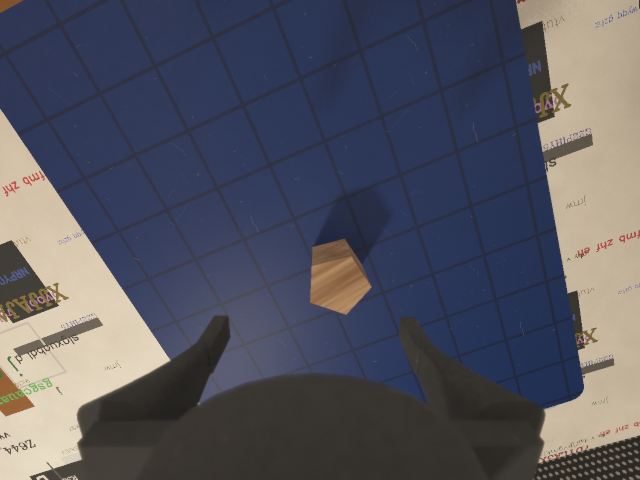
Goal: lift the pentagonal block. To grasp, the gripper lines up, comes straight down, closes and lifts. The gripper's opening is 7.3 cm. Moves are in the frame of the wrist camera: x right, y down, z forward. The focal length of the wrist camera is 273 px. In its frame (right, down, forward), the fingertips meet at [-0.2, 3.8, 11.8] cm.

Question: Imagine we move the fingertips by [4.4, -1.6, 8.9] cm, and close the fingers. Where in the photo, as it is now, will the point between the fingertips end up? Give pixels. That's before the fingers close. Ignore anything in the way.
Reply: [375, 269]

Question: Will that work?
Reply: No.

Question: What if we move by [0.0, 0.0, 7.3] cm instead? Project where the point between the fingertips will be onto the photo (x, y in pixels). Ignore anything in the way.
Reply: [316, 293]

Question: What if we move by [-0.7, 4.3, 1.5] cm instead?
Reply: [301, 405]

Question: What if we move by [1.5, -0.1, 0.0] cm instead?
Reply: [349, 324]

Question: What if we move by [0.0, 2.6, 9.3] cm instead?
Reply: [317, 322]

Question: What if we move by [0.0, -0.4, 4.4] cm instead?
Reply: [316, 295]

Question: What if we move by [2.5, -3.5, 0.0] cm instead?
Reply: [373, 246]

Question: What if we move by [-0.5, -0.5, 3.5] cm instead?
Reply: [307, 298]
